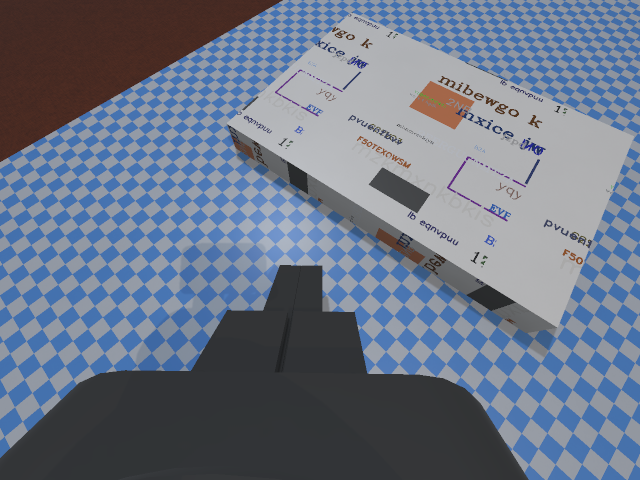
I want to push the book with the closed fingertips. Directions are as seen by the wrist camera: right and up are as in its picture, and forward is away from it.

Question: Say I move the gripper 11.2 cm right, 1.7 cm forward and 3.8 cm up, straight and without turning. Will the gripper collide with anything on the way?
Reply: Yes.

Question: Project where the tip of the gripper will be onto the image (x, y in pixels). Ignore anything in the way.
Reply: (493, 211)

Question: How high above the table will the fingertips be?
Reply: 1.6 cm
